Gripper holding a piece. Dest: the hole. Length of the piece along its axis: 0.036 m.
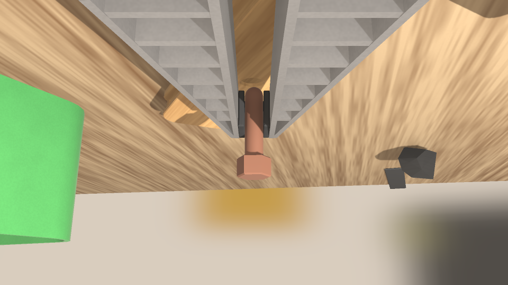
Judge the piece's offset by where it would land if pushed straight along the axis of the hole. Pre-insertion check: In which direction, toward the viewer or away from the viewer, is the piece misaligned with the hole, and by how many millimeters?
Toward the viewer, 2.2 mm
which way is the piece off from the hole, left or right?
right
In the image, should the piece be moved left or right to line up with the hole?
Left
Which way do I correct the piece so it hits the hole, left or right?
left
